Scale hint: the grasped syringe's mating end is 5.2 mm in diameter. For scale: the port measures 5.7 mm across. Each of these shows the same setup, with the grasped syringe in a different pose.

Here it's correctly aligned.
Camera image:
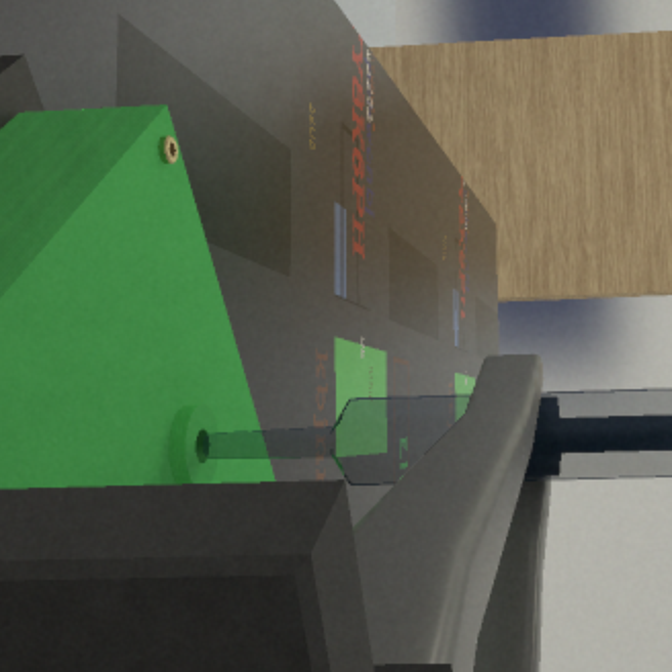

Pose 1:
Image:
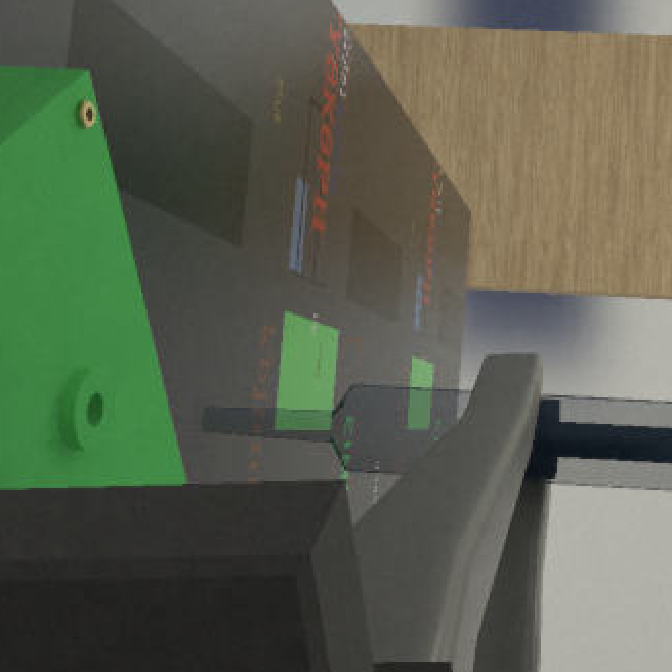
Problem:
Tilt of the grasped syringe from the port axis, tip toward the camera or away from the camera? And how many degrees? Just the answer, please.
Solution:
away, 0.3 degrees

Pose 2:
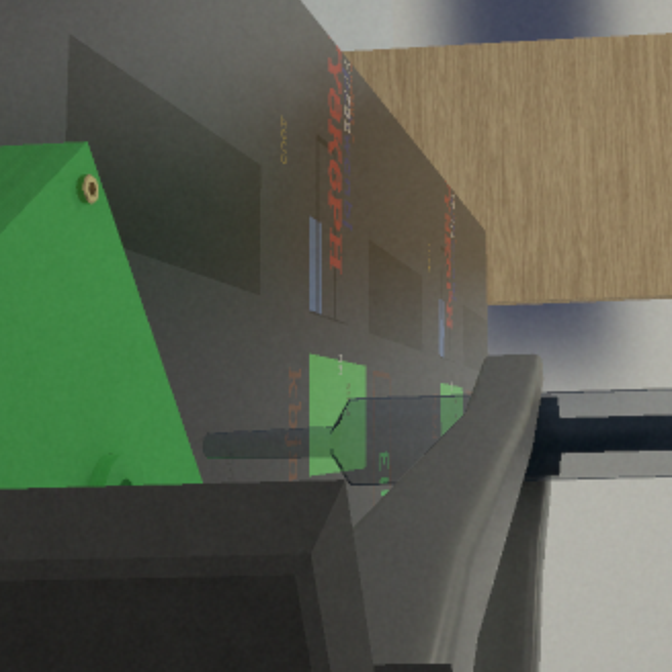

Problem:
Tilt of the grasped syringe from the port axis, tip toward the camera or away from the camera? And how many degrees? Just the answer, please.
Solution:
0.0 degrees

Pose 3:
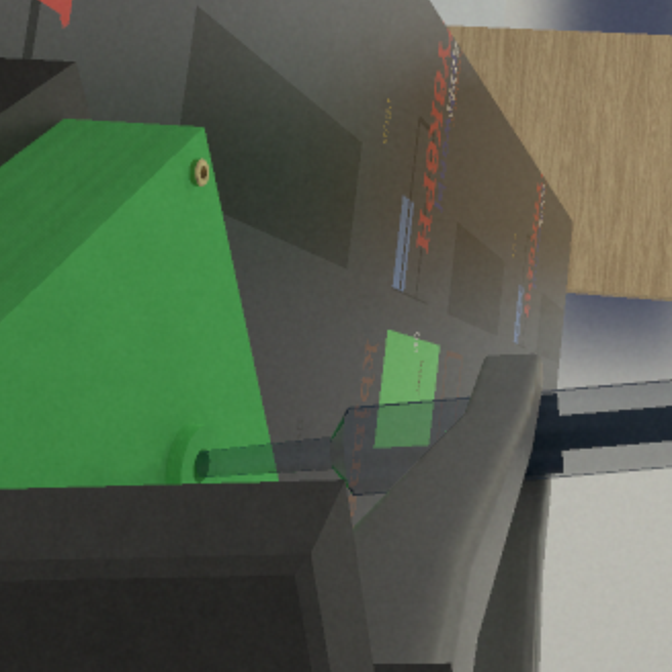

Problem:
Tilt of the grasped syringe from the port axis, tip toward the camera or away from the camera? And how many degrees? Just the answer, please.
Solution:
toward, 8.1 degrees

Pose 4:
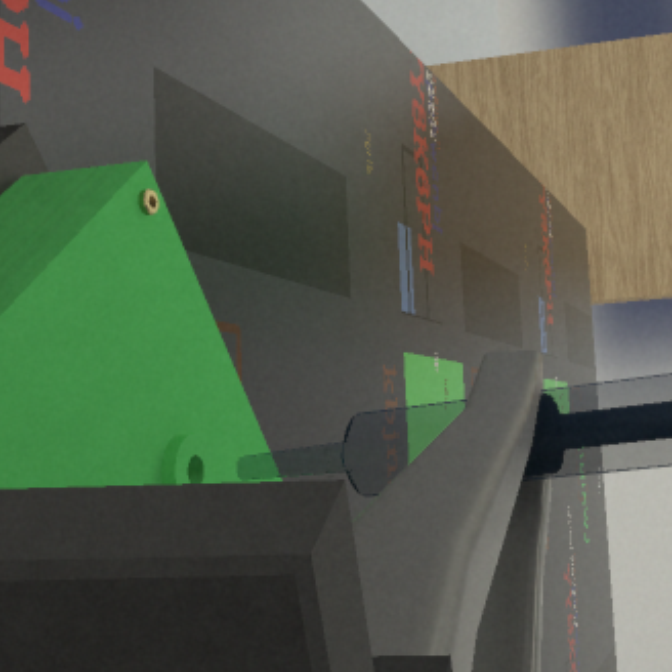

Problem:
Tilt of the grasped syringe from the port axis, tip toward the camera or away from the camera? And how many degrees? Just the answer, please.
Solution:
away, 7.9 degrees

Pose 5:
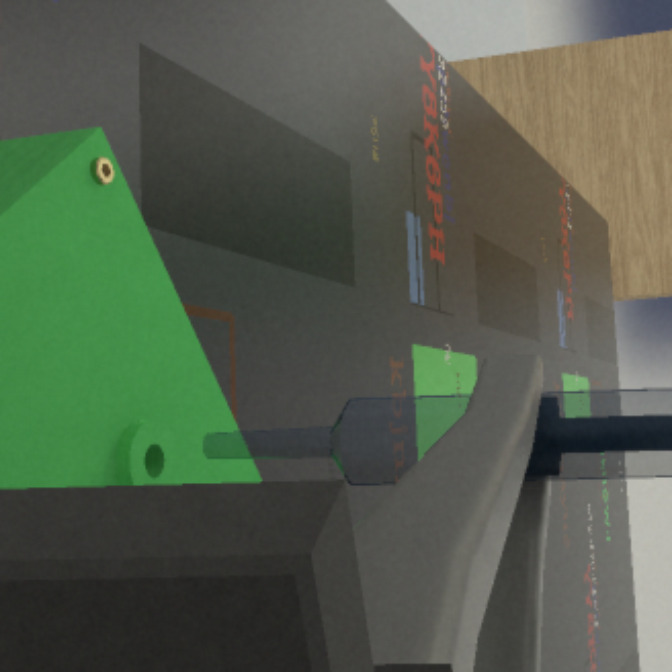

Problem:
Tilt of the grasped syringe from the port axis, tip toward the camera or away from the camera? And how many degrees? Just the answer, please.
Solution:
toward, 8.3 degrees

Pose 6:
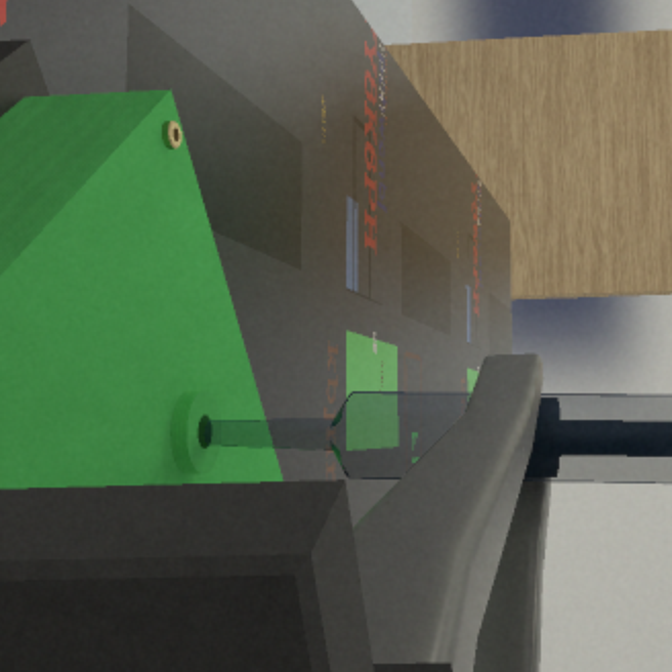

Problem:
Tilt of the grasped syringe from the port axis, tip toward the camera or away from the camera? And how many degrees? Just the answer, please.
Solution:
away, 0.1 degrees

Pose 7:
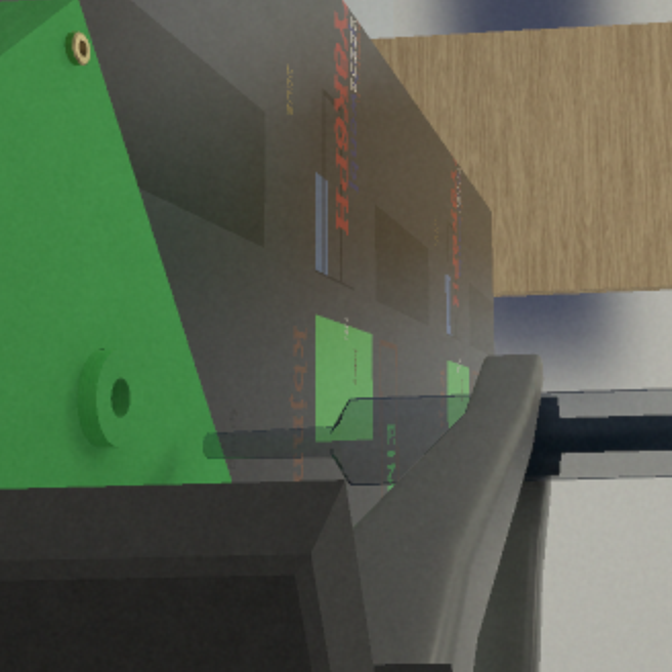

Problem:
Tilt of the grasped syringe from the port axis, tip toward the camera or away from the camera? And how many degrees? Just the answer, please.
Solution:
0.0 degrees
